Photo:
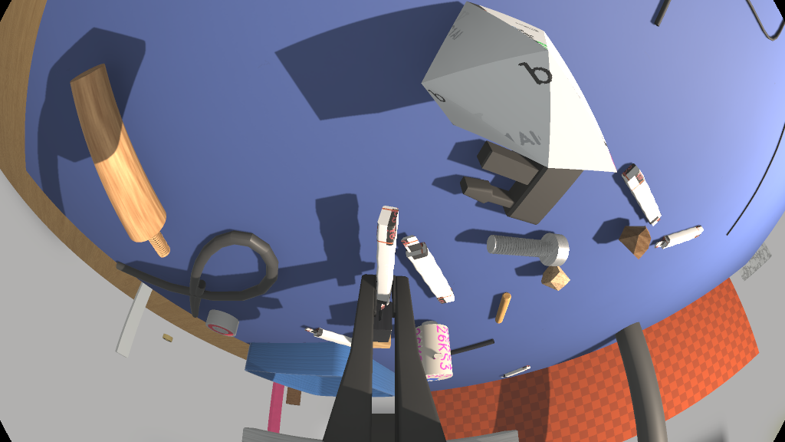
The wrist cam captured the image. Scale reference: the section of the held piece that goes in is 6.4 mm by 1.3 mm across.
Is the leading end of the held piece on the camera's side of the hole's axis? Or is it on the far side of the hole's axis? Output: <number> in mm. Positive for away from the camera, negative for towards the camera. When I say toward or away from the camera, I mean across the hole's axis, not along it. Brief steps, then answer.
Tip at (383, 304), hole at (380, 315)
Gap along the axis ≈ 23.6 mm
Pushed straight in, it lands at (380, 322)
Its miss has a component of 7.0 px towards the camera
Scale that way ≈ 1.6 px/mm
Offset = 7.0 / 1.6 = 4.4 mm
Final answer: -4.4

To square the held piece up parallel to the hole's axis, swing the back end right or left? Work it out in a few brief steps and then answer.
Tip at (383, 304)
50 mm back along its center line: (387, 238)
If it were straight, that would be at (395, 239)
The difference has a component of 8.4 px left
At about 2.94 px/mm, that's 8.4 / 2.94 = 2.9 mm
Its back end leans asin(2.9 / 50) = 3° that way, so its tip points right
Final answer: right

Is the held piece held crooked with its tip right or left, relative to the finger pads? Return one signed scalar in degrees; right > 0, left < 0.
3

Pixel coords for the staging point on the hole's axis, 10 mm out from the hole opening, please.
(381, 307)

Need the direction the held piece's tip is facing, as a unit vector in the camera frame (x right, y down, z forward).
[-0.05, 0.69, 0.72]
